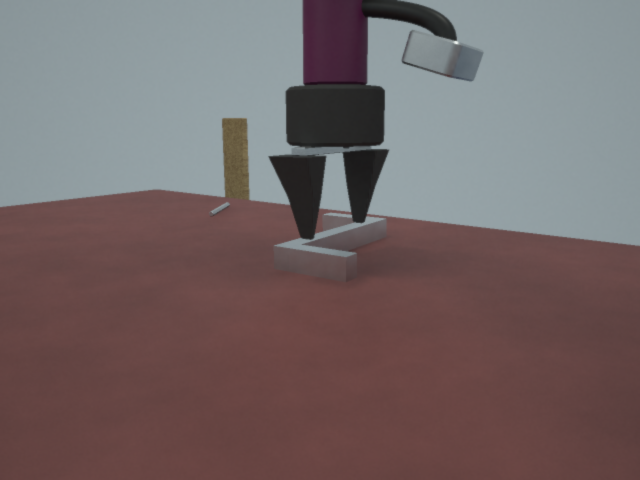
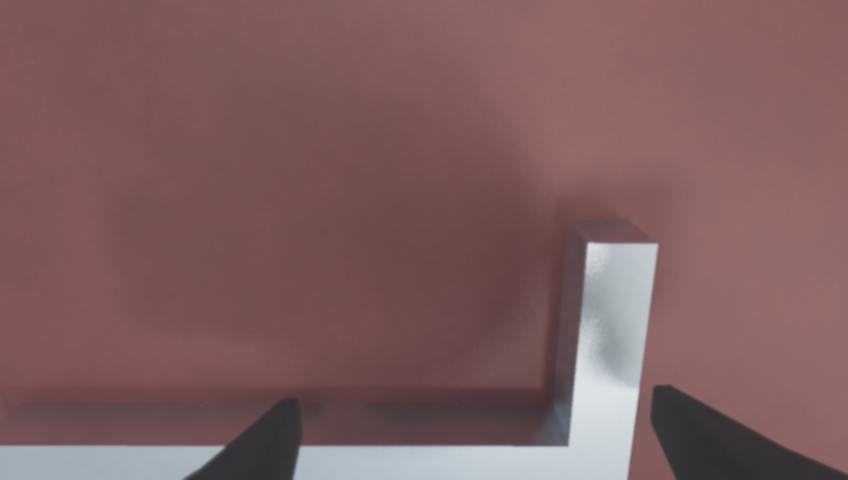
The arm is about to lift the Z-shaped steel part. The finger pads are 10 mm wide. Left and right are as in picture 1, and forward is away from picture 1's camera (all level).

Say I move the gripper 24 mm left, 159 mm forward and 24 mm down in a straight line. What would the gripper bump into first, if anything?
The Z-shaped steel part
